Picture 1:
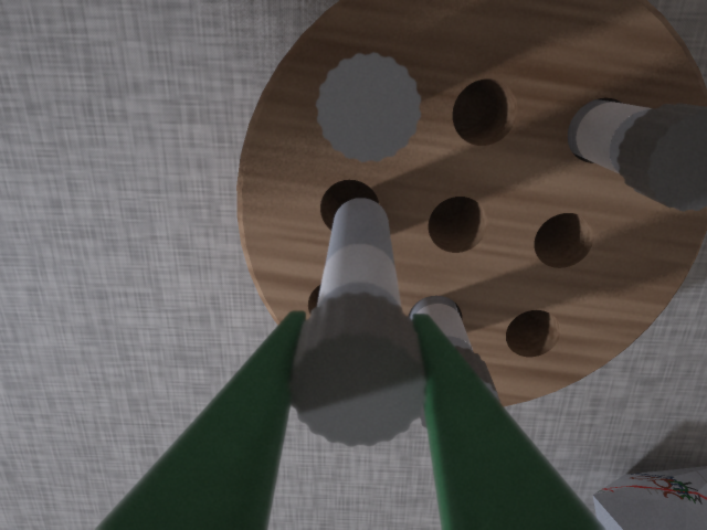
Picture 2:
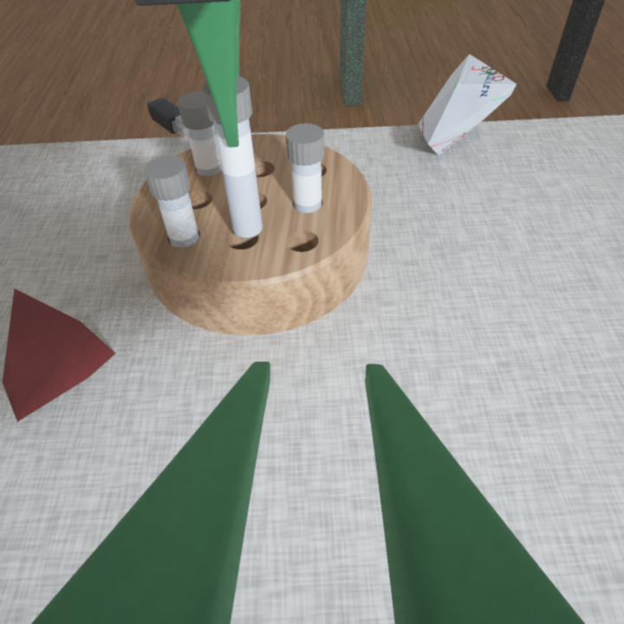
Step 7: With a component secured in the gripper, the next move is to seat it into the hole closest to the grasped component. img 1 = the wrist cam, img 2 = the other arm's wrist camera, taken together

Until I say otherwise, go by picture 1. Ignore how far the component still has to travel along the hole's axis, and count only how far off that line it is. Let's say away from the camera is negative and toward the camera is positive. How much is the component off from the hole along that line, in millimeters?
-2.7 mm

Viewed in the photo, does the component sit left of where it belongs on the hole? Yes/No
No
